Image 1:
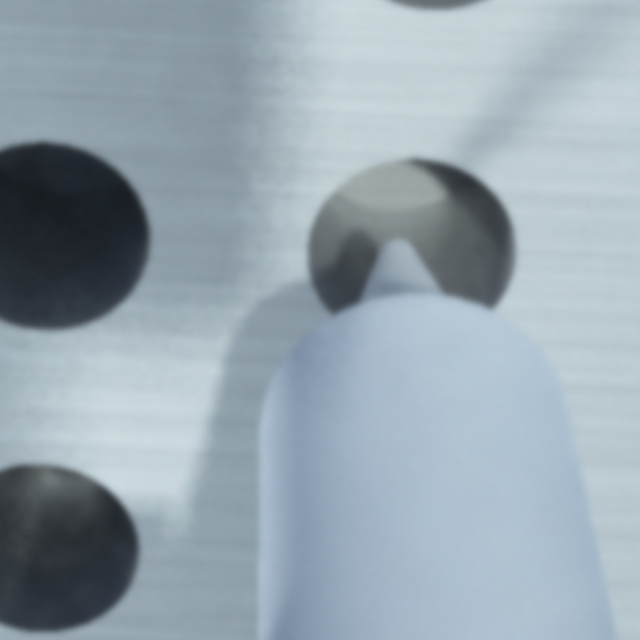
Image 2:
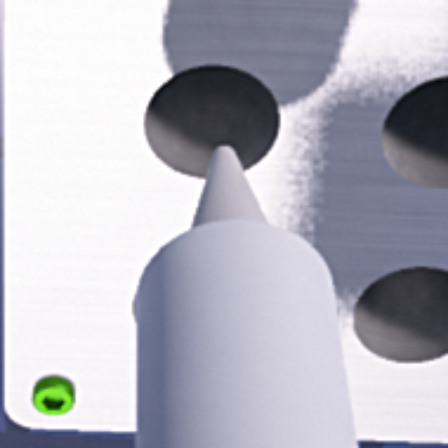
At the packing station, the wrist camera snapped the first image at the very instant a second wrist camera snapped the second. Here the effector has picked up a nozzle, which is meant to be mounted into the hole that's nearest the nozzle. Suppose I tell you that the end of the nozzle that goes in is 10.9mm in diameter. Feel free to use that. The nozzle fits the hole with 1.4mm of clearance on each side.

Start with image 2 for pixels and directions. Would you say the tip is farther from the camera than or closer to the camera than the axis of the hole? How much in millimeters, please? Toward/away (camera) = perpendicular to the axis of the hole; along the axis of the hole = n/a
1.6 mm farther

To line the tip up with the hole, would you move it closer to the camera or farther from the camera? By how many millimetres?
1.6 mm closer

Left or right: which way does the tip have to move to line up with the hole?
left

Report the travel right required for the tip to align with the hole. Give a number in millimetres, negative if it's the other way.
-1.0

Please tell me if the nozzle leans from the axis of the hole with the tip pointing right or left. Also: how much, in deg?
0.0°

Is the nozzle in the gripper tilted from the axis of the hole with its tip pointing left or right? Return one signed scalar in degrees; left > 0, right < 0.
0.0

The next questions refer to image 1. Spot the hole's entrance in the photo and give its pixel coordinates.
[411, 254]

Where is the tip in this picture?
[397, 254]

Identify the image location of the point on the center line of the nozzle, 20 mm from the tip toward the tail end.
[413, 414]

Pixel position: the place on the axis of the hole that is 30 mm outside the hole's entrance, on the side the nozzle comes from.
[439, 503]

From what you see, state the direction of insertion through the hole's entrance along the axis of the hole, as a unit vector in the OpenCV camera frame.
[0.00, -0.40, 0.92]

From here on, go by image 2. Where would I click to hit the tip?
[224, 155]

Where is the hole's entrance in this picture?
[211, 123]

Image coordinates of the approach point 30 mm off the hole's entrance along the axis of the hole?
[224, 322]

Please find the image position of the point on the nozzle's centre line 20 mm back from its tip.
[233, 285]

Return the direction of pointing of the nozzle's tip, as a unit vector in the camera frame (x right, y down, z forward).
[0.00, -0.56, 0.83]

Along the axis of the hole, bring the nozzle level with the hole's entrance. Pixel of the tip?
[222, 136]

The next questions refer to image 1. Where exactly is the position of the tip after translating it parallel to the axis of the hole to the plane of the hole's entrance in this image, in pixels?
[394, 232]
